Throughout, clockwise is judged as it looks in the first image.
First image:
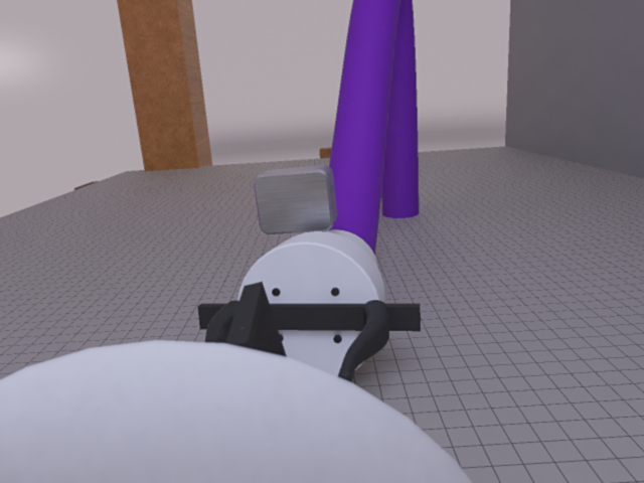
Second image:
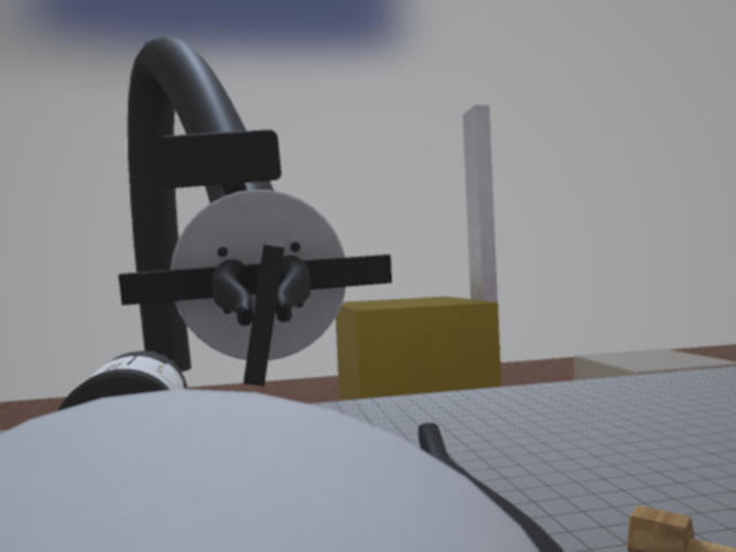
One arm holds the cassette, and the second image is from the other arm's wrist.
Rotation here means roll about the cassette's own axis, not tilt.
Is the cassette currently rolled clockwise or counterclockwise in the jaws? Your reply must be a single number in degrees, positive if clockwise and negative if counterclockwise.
-12.7
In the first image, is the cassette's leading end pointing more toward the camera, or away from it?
away
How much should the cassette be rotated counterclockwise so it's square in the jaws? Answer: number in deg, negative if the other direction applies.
-12.7
